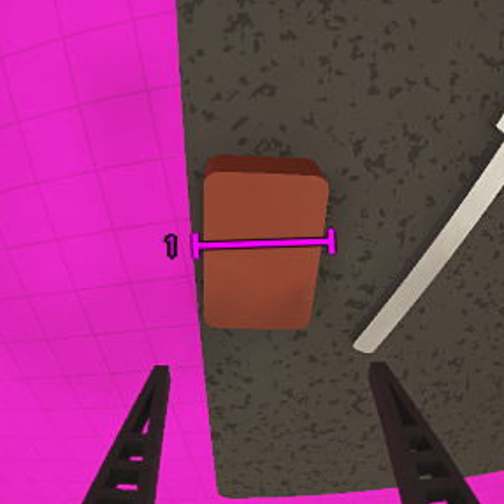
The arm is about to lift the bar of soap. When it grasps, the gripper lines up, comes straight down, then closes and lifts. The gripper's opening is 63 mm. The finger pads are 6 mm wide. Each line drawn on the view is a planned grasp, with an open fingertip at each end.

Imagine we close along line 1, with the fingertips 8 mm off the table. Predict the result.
It's held firmly, and lifts cleanly.
